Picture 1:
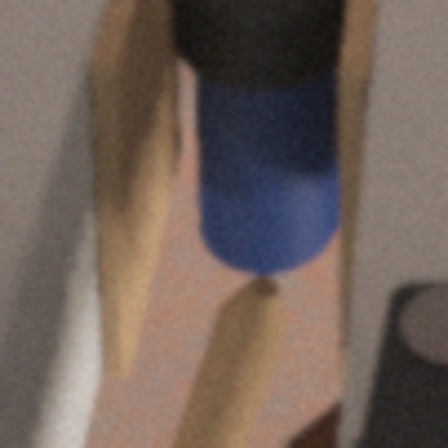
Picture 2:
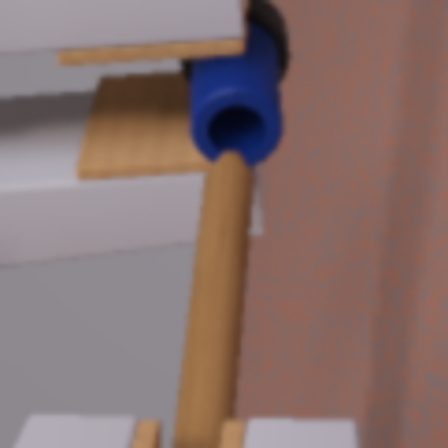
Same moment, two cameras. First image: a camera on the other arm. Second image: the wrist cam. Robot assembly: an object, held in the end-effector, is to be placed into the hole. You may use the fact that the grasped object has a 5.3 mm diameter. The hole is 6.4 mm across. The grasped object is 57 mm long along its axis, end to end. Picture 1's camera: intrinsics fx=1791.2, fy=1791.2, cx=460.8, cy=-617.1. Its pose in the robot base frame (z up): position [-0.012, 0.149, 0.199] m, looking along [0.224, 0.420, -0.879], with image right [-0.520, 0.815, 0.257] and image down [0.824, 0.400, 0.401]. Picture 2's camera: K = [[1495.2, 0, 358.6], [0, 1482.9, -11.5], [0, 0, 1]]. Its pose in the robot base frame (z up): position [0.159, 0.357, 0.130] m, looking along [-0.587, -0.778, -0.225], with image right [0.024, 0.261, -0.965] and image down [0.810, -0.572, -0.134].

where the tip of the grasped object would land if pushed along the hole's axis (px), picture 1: [264, 229]
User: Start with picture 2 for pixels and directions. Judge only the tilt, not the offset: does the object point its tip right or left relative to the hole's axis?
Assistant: right
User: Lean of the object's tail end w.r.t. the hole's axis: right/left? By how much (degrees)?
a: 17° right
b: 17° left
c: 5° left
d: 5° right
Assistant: c
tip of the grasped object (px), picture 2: [231, 158]
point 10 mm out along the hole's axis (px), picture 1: [270, 325]
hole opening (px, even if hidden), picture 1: [269, 222]
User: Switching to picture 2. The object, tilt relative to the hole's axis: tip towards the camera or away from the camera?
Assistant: towards
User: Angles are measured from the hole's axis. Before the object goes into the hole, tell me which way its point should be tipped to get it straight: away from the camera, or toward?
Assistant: Away
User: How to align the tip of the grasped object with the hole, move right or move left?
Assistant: right
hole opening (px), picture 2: [236, 130]
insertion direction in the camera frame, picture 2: [-0.09, -0.40, 0.91]
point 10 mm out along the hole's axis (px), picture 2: [237, 177]
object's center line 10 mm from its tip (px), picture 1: [227, 393]
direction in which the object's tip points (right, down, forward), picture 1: [0.31, -0.92, -0.22]
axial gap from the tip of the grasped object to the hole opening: 5.5 mm
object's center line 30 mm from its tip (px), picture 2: [206, 402]
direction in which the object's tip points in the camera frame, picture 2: [0.01, -0.66, 0.75]
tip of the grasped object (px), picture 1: [265, 286]
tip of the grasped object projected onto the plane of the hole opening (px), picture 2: [231, 133]
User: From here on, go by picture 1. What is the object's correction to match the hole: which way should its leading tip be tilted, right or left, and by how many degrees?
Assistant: Left, 17 degrees
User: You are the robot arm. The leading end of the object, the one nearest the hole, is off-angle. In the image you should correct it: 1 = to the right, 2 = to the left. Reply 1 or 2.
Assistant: 2
